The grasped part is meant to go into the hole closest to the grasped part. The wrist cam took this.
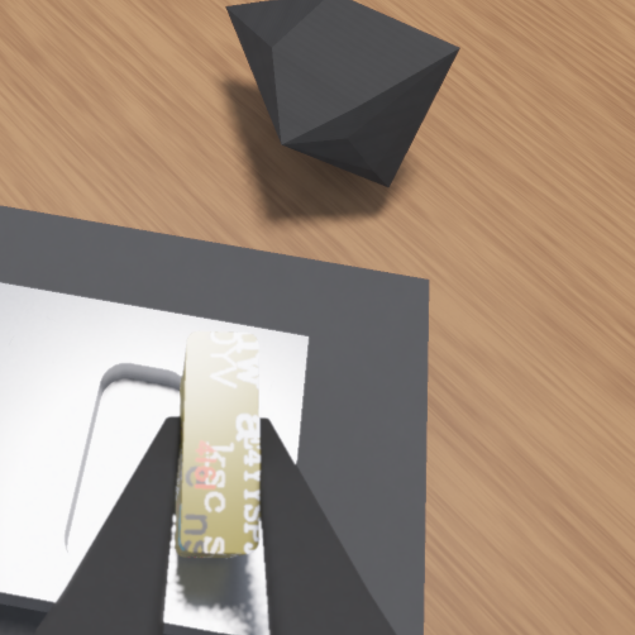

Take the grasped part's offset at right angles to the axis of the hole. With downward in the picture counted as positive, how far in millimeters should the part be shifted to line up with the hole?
-1.5 mm
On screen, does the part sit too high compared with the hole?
No
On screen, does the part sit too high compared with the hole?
No
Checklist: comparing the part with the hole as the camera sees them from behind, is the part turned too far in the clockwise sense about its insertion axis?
No
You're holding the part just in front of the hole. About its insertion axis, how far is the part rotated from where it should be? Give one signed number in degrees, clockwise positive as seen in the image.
-8°
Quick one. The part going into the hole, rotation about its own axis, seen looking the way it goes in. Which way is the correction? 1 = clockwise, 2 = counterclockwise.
1
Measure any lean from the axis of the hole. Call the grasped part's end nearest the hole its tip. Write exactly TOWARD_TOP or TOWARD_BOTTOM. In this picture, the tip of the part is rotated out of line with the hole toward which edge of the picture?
TOWARD_TOP
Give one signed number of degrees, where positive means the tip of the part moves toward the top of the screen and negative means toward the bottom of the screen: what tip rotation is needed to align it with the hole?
-7
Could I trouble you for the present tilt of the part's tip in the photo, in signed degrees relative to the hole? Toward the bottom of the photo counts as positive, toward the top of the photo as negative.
-7°
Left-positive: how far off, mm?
-15.4 mm
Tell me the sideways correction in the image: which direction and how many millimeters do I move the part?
Left, 15.4 mm
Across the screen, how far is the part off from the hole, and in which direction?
15.4 mm to the right
